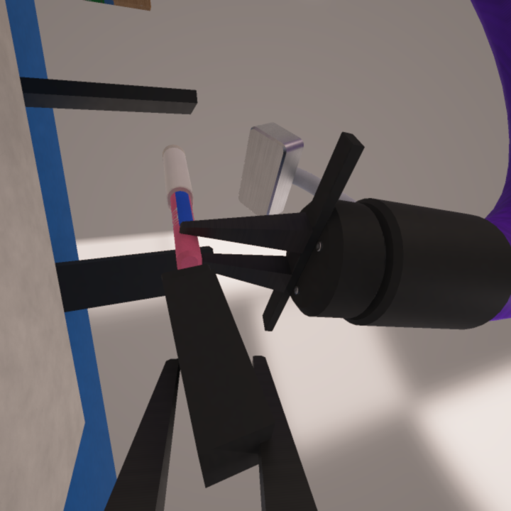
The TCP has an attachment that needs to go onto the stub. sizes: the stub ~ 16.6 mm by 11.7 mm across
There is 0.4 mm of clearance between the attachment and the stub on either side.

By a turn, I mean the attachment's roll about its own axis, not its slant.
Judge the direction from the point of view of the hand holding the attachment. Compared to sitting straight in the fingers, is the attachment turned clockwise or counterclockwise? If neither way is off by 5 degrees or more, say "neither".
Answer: neither
